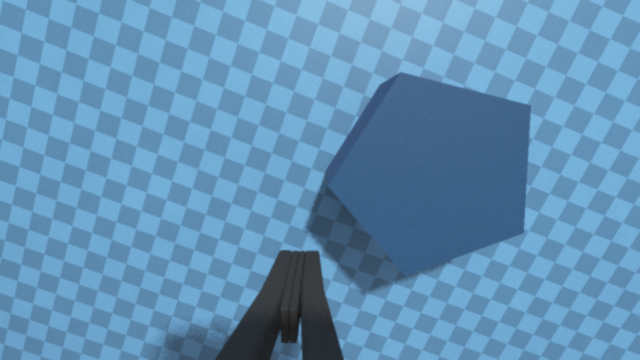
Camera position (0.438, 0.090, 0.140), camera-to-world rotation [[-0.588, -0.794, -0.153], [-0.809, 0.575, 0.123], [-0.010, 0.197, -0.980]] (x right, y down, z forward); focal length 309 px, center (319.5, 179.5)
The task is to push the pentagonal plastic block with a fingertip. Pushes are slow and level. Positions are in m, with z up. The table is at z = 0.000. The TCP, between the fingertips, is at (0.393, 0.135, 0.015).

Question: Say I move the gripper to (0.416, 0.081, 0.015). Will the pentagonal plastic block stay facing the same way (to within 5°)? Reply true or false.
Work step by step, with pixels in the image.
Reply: The push goes from (299, 263) to (371, 149).
In the image, it goes mostly up.
The center of mass is at (420, 169).
The push's line passes left of the center of mass.
Pushing up, left of the center of mass, turns it clockwise.
Answer: false

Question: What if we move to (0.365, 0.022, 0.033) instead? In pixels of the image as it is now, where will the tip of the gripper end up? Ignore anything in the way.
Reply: (603, 174)

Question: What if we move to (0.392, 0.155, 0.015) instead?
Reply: (265, 290)

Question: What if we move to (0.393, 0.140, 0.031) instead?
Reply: (284, 290)

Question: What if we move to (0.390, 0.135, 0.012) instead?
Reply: (304, 266)
